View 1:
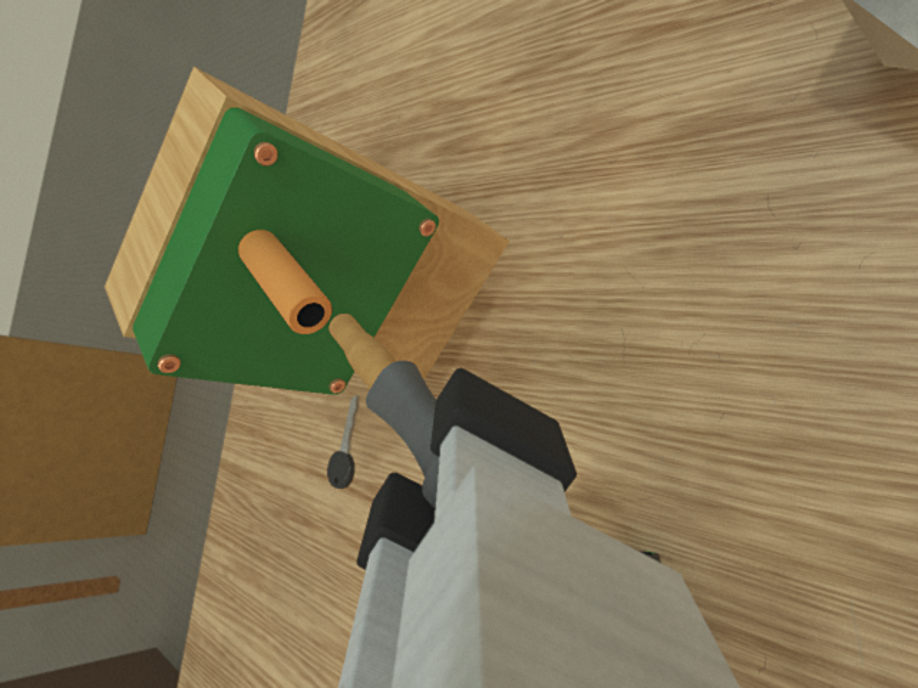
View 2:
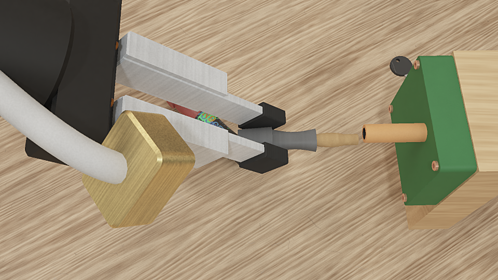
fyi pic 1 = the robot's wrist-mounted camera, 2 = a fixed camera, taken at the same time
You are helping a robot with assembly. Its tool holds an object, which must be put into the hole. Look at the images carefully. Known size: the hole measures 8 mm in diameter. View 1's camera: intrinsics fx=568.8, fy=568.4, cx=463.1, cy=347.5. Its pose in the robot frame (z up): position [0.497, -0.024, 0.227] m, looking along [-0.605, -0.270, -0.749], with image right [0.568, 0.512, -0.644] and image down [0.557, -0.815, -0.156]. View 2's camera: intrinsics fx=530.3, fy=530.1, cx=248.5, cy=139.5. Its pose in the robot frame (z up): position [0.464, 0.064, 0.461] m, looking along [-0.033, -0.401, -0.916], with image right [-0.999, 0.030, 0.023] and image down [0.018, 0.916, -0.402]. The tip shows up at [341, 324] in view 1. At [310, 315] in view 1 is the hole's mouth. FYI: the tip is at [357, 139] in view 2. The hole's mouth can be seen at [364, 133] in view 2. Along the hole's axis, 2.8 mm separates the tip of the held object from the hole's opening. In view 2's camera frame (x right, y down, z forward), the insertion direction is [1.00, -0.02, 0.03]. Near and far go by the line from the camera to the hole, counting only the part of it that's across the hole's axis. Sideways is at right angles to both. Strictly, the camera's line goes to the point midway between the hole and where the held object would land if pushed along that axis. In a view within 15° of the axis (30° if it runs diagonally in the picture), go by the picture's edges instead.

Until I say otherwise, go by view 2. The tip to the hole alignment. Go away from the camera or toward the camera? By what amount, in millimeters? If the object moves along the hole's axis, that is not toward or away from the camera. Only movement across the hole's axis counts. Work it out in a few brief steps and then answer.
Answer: View 2: tip at [357, 139], hole at [364, 133]
View 1: tip at [341, 324], hole at [310, 315]
Let g be the gap along the axis, d the offset away from view 2's camera, and s the offset downward in view 2
s ≈ 3.9 mm
In view 2 it looks 4.5 mm out along the axis: 0.97 g + 0.24 d = 4.5
In view 1 it looks 7.0 mm out along the axis: 0.65 g + 0.75 d - 0.11 s = 7.0
Solving: g = 2.8 mm, d = 7.5 mm
So: Toward, 7.5 mm
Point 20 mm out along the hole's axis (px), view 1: [343, 356]
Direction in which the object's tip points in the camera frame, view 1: [-0.57, -0.56, 0.61]
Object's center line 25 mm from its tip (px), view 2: [321, 140]
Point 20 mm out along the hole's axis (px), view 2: [334, 134]
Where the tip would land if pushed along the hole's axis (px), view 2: [361, 139]
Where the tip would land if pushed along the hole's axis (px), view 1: [337, 319]
